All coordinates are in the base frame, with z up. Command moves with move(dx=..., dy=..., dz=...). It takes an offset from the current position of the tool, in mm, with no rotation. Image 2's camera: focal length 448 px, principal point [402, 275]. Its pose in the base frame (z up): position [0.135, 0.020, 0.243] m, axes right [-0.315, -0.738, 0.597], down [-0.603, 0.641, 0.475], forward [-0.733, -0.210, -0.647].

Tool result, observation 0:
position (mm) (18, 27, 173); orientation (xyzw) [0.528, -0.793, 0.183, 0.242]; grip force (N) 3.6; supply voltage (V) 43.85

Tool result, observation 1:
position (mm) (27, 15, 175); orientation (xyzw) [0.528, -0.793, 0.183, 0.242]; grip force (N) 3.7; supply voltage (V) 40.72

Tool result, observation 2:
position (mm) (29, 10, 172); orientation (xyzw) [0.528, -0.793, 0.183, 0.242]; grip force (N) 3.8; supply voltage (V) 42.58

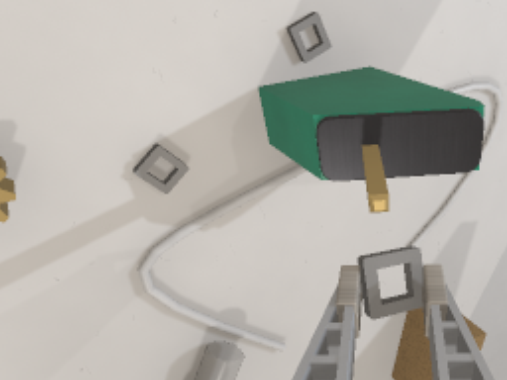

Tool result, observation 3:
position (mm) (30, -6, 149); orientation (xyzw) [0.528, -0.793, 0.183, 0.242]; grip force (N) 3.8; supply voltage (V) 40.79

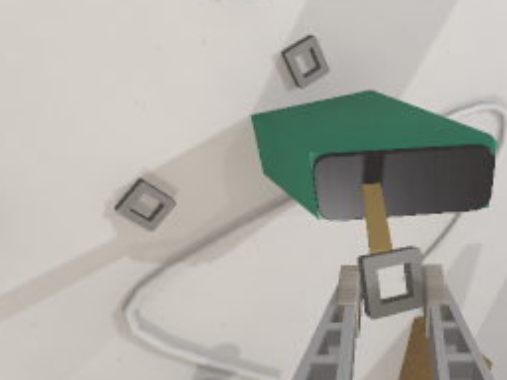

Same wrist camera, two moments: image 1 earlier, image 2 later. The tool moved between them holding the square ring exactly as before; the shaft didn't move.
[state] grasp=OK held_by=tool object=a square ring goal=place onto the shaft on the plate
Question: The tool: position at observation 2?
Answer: (29, 10, 172)
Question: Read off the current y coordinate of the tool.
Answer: -6 mm
